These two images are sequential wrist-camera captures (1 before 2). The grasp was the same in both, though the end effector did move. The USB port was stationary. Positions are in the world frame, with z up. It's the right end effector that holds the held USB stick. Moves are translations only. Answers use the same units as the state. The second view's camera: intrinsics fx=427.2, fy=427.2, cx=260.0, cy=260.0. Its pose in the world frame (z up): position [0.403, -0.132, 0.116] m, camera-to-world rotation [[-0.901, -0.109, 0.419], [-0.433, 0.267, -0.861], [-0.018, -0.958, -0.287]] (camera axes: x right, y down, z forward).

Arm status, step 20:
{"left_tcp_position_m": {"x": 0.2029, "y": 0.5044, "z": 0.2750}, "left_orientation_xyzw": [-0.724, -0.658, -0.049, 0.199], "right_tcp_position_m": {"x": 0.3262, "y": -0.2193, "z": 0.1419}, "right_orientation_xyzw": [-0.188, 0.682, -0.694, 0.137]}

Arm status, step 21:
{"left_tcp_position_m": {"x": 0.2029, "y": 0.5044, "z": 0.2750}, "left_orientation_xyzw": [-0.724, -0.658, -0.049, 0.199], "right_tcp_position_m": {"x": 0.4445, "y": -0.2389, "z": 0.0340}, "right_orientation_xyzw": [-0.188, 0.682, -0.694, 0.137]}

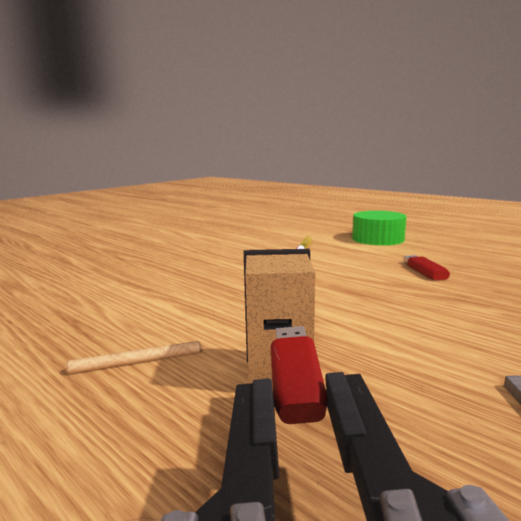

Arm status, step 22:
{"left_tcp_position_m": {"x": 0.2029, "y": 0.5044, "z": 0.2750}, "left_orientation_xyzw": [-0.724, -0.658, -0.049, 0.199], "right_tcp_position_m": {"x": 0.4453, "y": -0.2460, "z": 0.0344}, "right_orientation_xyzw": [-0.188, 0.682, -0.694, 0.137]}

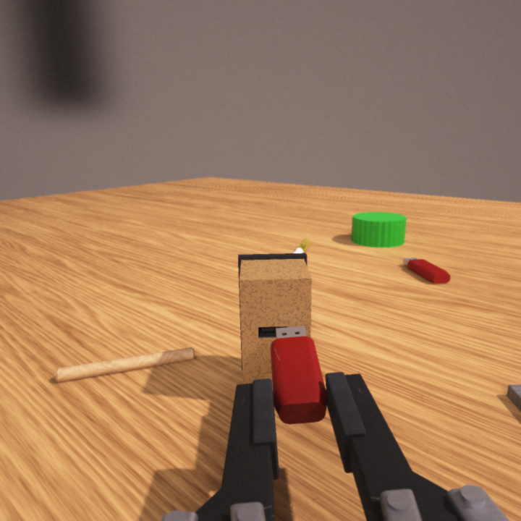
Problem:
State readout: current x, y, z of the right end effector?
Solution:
{"x": 0.4453, "y": -0.2460, "z": 0.0344}
